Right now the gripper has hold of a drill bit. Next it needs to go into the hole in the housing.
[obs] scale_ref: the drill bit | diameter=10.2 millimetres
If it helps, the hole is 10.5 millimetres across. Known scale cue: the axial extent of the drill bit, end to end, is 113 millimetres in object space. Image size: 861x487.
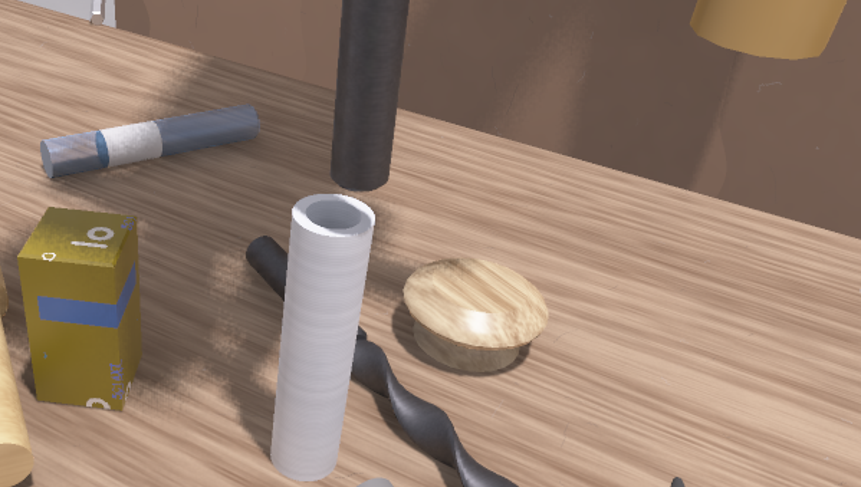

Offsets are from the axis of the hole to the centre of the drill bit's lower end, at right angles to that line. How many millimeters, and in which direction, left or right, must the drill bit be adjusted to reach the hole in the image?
3.7 mm, left
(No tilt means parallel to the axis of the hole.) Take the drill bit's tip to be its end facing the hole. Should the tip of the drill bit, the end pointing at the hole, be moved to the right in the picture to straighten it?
No
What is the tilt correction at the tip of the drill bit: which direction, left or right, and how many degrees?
Left, 2°
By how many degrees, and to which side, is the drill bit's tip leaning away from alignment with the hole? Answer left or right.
2 degrees, right
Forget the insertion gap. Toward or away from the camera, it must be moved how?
Away from the camera
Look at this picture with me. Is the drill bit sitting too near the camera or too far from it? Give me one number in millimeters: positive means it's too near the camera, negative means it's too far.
+3.5 mm
